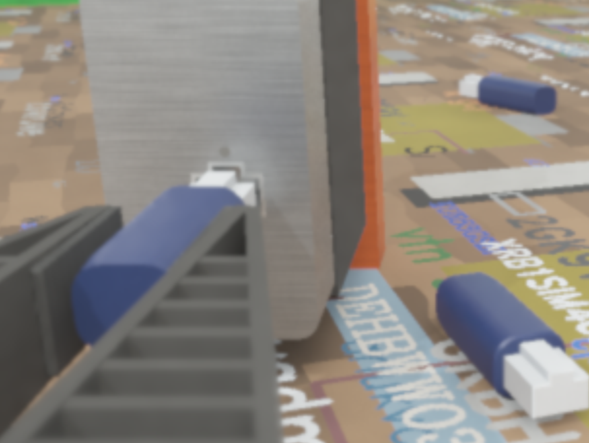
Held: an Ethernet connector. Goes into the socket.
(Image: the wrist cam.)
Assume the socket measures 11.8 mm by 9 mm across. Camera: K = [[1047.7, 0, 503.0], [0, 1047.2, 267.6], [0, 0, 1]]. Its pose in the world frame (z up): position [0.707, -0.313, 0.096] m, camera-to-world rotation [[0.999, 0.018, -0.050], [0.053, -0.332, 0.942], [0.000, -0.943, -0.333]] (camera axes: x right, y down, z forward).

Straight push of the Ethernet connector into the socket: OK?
Yes. It's lined up and straight, so push it straight in.

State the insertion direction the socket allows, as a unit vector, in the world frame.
[-0.07, 1.00, 0.00]

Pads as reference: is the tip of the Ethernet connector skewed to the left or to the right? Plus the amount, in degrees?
left, 0.7 degrees

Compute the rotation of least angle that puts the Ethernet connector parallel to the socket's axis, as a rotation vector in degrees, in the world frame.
[0, 0, 0]

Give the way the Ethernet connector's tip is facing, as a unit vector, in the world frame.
[-0.07, 1.00, 0.00]

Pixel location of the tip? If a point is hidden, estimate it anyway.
(224, 200)

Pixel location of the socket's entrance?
(228, 195)

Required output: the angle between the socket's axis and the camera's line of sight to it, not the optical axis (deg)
20.6 degrees

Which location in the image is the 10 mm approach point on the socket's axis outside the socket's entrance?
(215, 210)

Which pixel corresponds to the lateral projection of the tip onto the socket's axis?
(224, 200)

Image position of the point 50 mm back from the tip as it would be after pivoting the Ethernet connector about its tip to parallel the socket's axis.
(139, 298)

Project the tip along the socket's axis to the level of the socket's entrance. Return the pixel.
(228, 195)
